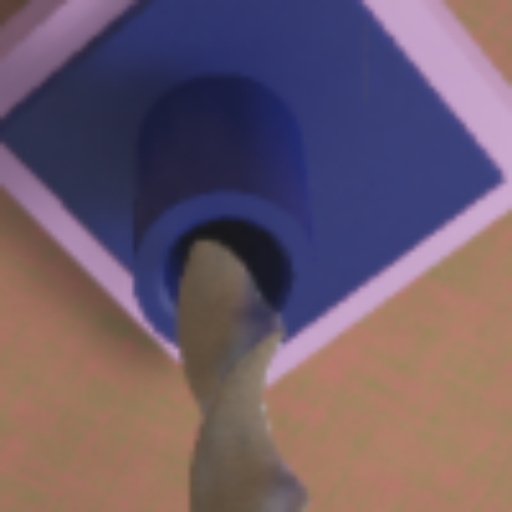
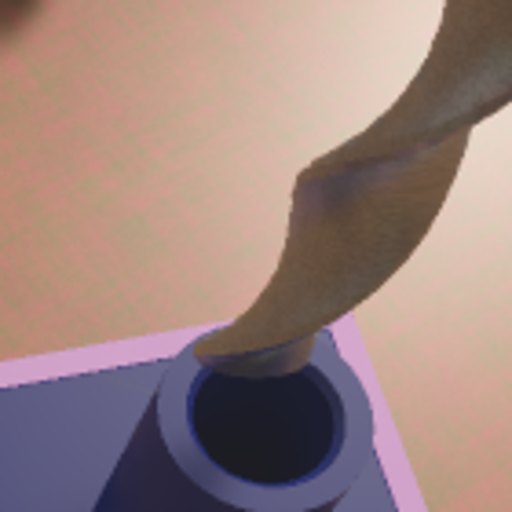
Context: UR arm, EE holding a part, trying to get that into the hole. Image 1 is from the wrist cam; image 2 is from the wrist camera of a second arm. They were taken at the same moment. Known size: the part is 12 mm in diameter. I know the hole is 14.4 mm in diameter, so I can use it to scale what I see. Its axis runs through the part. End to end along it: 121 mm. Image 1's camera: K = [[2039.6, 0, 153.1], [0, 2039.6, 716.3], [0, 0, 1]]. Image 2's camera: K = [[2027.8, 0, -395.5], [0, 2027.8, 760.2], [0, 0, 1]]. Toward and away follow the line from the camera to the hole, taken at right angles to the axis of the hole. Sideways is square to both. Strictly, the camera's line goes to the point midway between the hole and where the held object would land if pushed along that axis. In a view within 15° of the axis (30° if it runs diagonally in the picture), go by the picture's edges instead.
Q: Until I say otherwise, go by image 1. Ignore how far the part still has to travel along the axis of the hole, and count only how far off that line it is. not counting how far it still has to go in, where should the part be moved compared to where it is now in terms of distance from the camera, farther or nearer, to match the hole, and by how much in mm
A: farther, 4.4 mm
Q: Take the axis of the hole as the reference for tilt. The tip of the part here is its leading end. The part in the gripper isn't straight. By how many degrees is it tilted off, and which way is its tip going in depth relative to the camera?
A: 4°, tip toward the camera
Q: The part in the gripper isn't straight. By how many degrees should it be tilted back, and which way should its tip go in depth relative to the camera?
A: 4°, tip away from the camera
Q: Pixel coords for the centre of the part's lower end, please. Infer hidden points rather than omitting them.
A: (225, 280)
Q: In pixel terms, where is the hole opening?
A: (224, 278)
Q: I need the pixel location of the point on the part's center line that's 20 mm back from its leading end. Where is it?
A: (236, 382)
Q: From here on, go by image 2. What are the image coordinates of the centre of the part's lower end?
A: (251, 353)
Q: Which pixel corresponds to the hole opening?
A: (265, 416)
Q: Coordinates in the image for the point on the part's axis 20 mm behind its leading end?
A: (339, 234)
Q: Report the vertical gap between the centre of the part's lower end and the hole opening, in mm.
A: 8.6
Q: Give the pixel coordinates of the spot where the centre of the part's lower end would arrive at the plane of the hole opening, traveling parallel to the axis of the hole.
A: (225, 398)
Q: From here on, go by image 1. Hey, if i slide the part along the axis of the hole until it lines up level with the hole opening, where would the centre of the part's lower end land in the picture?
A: (224, 244)
